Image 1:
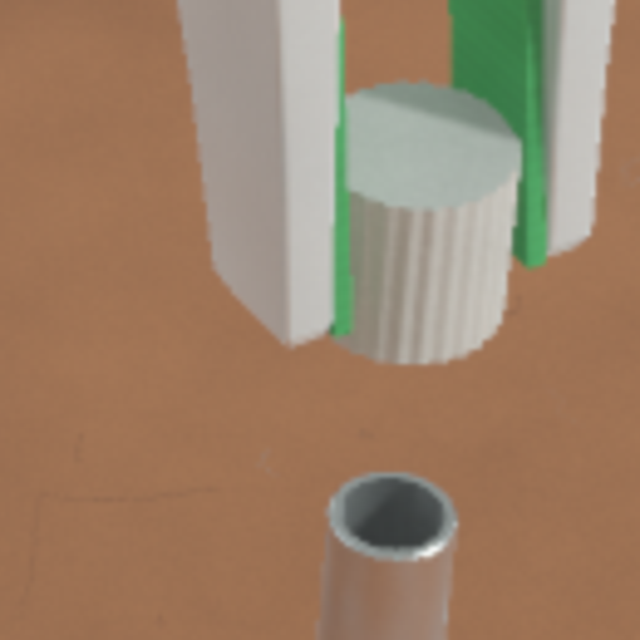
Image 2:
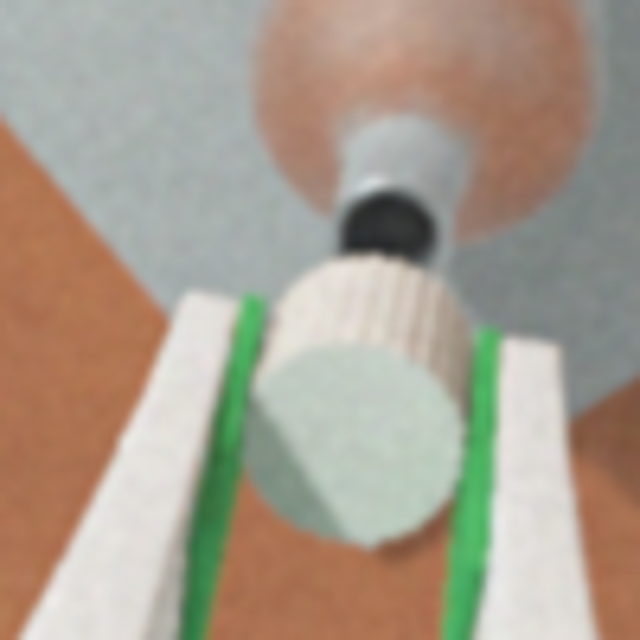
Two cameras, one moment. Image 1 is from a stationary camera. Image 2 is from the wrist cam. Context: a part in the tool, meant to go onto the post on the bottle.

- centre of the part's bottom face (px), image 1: [404, 299]
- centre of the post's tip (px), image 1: [392, 513]
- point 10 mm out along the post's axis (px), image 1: [400, 428]
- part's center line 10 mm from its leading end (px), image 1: [412, 209]
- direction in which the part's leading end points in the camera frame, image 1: [-0.07, 0.81, 0.58]
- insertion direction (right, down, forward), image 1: [-0.07, 0.81, 0.58]
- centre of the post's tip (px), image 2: [388, 240]
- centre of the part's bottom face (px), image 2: [371, 353]
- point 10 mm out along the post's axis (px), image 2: [379, 280]
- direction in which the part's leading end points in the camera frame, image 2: [0.19, -0.37, 0.91]
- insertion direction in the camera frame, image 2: [0.19, -0.37, 0.91]
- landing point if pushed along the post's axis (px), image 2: [395, 245]
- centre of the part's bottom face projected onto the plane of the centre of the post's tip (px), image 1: [384, 513]

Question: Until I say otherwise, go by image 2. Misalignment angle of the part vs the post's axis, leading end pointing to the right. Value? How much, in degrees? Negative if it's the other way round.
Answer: 0.0

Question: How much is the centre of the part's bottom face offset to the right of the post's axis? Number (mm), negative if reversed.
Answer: 1

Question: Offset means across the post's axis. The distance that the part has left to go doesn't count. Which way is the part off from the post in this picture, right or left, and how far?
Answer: Right, 1 mm
